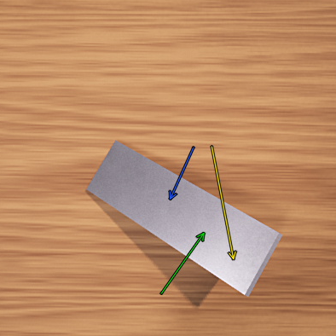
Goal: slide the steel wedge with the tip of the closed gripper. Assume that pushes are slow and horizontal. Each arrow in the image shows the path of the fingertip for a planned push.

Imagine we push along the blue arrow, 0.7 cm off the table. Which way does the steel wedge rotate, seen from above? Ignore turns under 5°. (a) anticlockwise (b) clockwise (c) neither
a
